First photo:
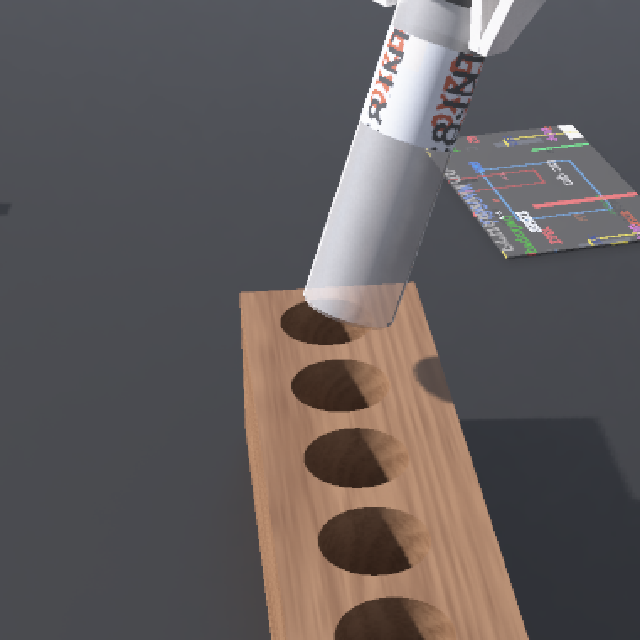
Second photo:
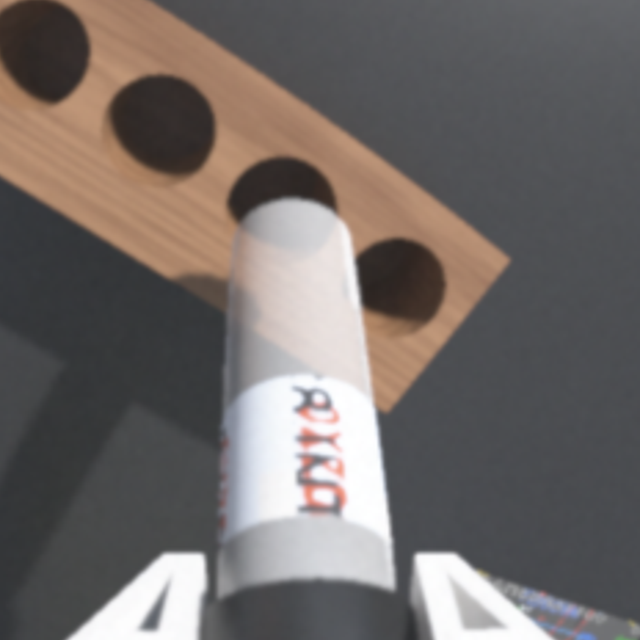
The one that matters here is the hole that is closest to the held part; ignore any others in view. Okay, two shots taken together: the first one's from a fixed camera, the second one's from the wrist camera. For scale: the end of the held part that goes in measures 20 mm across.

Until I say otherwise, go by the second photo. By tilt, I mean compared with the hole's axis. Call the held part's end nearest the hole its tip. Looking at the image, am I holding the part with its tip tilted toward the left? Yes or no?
No

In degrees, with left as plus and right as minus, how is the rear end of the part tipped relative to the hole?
+3°

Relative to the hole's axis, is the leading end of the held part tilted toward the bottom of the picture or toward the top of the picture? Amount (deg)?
up, 22 deg

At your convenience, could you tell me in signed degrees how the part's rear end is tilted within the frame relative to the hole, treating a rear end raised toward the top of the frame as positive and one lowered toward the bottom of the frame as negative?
-22°

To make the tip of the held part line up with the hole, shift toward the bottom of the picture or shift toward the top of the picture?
up
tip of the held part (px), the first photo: (347, 311)
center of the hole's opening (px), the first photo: (340, 385)
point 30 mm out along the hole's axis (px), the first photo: (339, 261)
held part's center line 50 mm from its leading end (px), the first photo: (423, 85)
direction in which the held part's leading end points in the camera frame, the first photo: [-0.31, 0.89, 0.33]
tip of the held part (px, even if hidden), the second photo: (291, 245)
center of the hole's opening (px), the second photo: (281, 211)
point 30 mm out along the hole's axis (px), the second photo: (296, 254)
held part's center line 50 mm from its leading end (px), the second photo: (301, 493)
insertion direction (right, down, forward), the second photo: [-0.10, -0.44, 0.89]
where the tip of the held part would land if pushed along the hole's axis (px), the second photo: (283, 222)
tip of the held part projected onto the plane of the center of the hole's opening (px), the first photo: (347, 380)

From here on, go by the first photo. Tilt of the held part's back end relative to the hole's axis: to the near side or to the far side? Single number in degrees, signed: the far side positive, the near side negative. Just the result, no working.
13

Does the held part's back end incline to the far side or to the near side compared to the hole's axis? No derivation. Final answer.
far side
